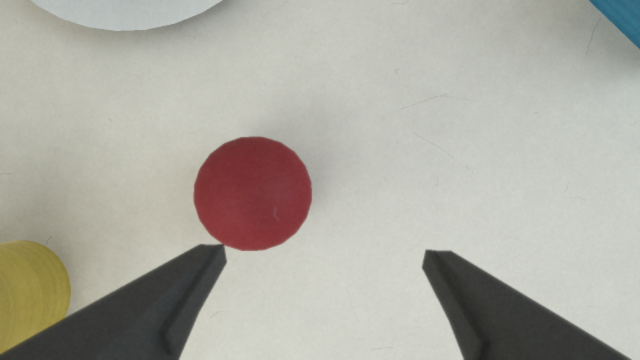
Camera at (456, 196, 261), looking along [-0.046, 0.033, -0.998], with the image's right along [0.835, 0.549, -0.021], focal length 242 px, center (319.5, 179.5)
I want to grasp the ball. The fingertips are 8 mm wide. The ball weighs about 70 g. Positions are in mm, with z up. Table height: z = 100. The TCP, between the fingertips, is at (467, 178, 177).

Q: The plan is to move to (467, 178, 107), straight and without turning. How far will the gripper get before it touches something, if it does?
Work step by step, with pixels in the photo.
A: Path of the gripper's tip: (323, 255) to (324, 226)
Height above the table: 77 mm to 7 mm
After 24 mm, a finger hits the ball at (234, 233).
Answer: About 24 mm
